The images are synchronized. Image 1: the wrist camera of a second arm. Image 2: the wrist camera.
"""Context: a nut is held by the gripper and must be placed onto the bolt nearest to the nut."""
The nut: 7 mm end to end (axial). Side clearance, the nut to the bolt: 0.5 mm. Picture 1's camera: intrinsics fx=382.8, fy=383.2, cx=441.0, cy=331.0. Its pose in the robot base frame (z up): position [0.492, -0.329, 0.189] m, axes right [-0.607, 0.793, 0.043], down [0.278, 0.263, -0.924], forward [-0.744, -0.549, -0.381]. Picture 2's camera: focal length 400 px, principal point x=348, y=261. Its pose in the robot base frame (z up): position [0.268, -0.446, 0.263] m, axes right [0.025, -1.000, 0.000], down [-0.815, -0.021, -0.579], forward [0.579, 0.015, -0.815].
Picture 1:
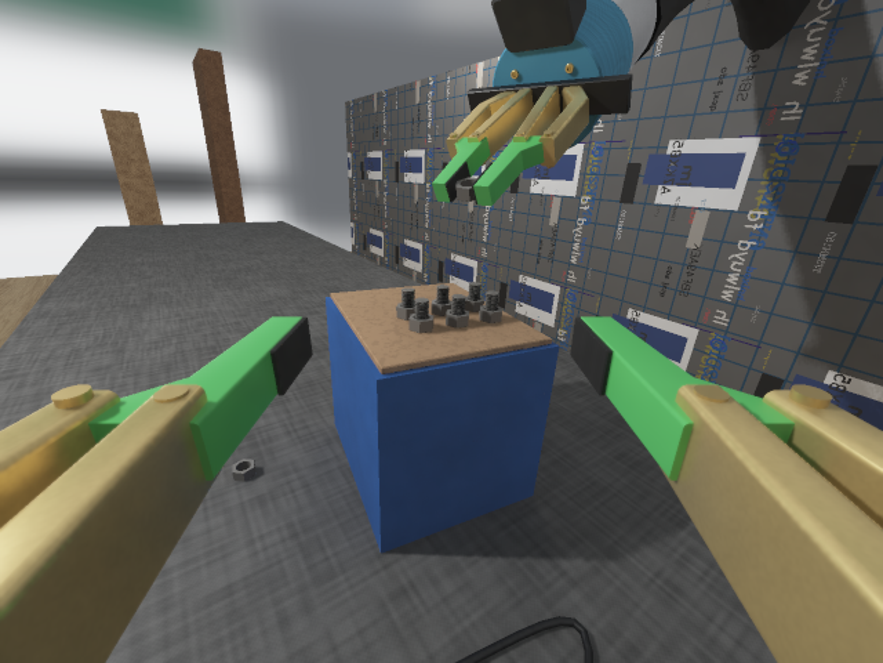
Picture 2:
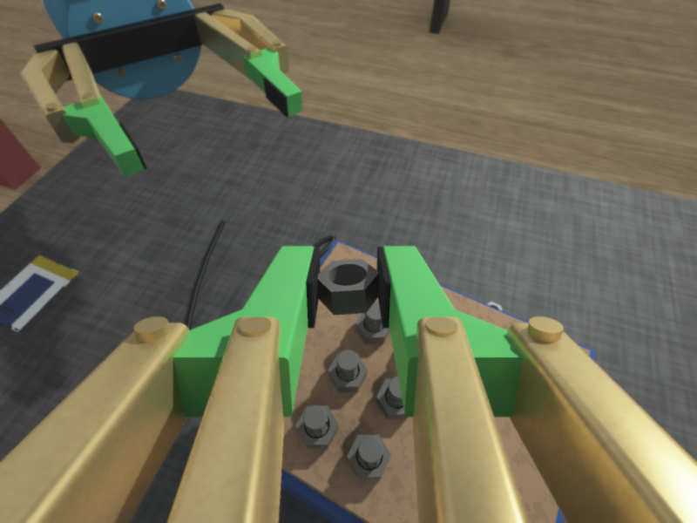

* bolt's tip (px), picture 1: x=458, y=296
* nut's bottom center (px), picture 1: x=469, y=195
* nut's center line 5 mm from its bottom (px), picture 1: x=469, y=186
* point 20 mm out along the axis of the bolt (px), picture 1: x=461, y=260
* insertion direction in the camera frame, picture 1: [-0.04, 0.92, 0.38]
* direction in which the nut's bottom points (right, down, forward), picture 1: [0.13, 0.72, 0.68]
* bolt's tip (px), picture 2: x=347, y=359
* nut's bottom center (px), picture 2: x=349, y=297
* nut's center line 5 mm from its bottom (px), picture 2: x=347, y=280
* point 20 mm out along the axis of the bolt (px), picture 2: x=347, y=335
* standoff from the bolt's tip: 52.8 mm
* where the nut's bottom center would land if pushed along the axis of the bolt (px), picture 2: x=349, y=374
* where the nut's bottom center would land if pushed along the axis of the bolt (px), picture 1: x=463, y=293
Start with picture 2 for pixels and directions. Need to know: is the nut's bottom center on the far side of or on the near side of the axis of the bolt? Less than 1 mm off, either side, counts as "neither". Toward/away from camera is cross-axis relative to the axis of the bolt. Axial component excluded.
near side
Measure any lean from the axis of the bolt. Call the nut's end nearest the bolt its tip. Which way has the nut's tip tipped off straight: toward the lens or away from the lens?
Toward the lens, by 23°.
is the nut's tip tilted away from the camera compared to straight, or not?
no
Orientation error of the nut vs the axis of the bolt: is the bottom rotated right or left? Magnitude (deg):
4° right
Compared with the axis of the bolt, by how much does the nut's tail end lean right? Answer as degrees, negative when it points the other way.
-4
